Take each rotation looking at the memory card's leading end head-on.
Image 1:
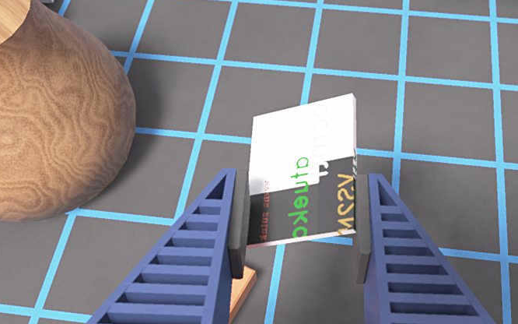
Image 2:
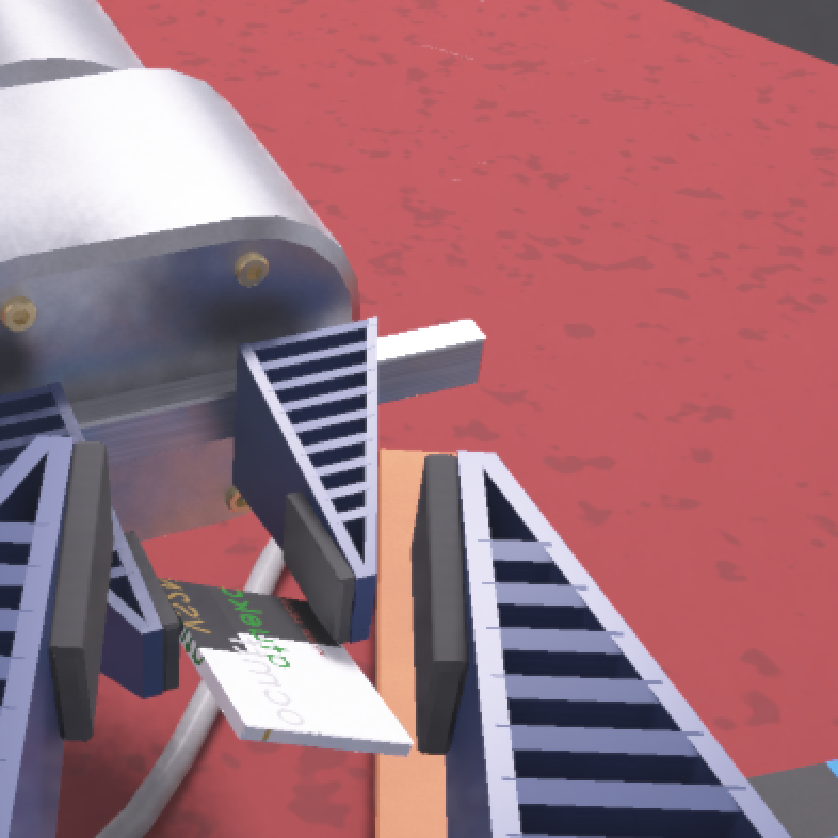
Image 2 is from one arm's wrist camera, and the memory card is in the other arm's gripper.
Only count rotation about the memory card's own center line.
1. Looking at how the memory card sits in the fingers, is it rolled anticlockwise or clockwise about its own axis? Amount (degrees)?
25° clockwise
